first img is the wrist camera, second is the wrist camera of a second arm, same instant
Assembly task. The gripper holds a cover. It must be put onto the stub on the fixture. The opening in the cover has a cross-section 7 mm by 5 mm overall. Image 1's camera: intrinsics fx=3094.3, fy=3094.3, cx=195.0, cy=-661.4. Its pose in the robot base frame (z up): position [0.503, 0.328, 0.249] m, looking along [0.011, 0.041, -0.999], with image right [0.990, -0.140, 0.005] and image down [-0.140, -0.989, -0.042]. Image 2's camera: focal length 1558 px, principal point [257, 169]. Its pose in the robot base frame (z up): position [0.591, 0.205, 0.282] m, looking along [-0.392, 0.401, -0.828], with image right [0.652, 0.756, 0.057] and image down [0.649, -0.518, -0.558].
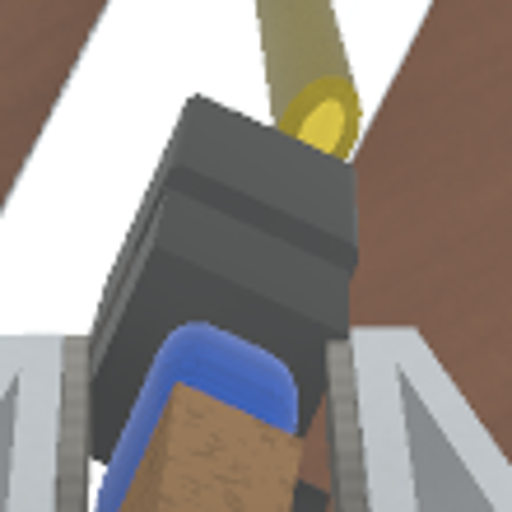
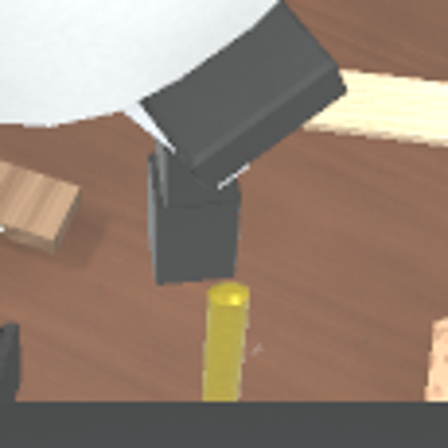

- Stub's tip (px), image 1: [319, 134]
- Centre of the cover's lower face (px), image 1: [230, 230]
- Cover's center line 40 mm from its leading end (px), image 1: [199, 442]
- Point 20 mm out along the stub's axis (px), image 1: [337, 219]
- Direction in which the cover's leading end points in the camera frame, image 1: [0.04, 0.07, 1.00]
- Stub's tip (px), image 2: [229, 290]
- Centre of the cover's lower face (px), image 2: [191, 254]
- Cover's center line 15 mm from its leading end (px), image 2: [193, 197]
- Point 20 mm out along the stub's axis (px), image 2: [235, 222]
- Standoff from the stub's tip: 6 mm
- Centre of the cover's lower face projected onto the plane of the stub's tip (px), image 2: [190, 276]
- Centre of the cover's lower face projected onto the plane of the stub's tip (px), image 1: [228, 202]
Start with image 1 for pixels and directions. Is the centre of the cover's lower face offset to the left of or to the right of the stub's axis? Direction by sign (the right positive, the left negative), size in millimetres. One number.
-5
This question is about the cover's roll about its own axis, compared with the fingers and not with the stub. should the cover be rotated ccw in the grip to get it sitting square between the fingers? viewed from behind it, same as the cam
yes
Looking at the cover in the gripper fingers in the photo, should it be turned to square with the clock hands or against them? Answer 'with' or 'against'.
against
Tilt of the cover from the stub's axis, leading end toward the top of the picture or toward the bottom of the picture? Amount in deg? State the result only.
Down, 1°
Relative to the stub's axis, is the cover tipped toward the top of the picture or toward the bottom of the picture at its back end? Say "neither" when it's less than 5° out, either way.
neither
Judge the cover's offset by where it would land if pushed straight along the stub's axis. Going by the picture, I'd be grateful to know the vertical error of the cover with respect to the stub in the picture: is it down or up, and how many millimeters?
Down, 4 mm
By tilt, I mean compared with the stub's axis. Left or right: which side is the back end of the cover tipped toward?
Left
